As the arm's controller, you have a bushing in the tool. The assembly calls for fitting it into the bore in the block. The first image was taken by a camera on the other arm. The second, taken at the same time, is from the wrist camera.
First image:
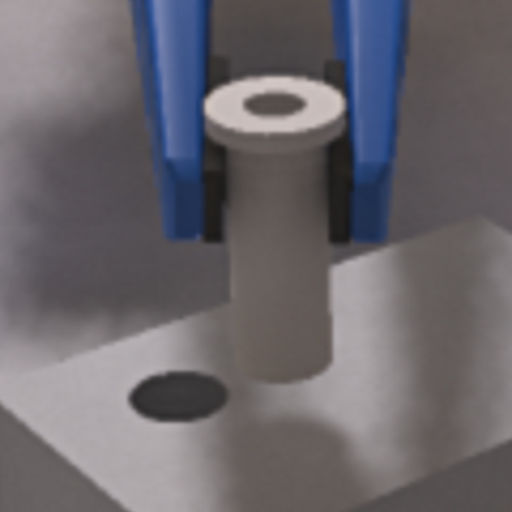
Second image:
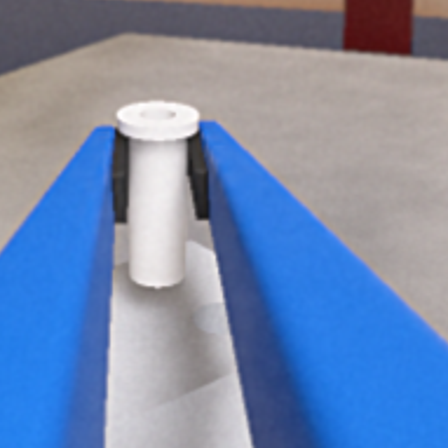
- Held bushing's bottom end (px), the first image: [283, 359]
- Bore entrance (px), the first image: [178, 396]
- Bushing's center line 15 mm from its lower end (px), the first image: [278, 222]
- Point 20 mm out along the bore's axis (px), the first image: [173, 220]
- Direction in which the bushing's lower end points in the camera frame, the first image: [-0.07, 0.89, 0.45]
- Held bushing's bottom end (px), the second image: [157, 272]
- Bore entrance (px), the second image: [221, 318]
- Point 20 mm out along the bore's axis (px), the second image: [220, 202]
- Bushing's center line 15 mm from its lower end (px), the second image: [157, 187]
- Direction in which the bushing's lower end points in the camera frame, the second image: [0.00, 0.97, 0.24]
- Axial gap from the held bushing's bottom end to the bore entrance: 6.4 mm
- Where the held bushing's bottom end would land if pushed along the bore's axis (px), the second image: [157, 307]
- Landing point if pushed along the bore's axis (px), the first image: [284, 414]

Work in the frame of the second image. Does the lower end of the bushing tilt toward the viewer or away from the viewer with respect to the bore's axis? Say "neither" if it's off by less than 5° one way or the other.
neither

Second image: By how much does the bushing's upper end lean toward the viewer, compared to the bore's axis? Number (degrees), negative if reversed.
2

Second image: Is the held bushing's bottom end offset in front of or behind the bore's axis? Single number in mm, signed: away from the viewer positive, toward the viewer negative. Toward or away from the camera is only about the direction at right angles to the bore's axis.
3.1

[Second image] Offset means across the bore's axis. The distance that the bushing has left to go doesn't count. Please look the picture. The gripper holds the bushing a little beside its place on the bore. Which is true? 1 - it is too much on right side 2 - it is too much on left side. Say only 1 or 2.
2

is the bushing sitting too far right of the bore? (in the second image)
no
